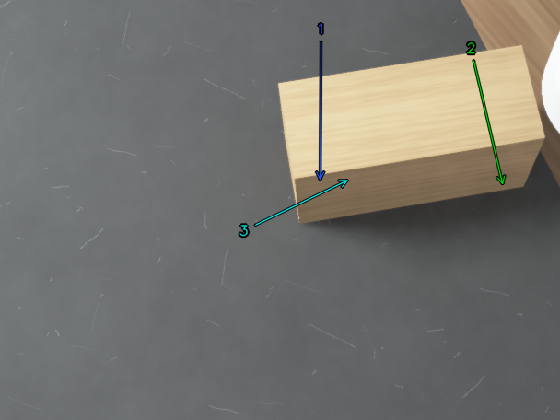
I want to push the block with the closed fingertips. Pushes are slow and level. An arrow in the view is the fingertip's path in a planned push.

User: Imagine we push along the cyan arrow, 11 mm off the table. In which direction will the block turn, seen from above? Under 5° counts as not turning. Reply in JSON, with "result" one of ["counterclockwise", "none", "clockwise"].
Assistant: {"result": "none"}
